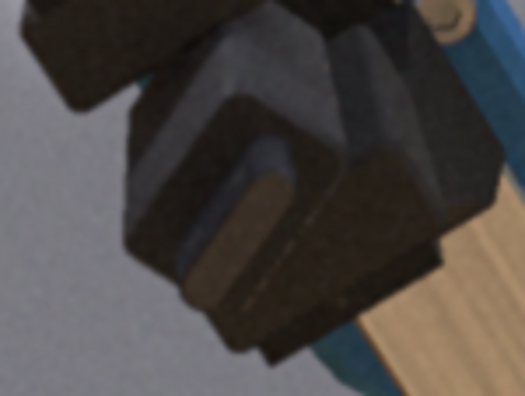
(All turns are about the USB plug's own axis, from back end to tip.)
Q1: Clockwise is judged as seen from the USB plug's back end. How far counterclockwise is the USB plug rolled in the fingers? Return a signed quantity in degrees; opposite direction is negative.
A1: -23.4
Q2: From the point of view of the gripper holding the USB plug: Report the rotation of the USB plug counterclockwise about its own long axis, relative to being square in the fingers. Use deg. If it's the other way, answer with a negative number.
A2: -23.4
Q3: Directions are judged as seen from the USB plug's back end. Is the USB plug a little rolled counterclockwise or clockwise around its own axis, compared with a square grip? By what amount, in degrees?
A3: 23.4 degrees clockwise
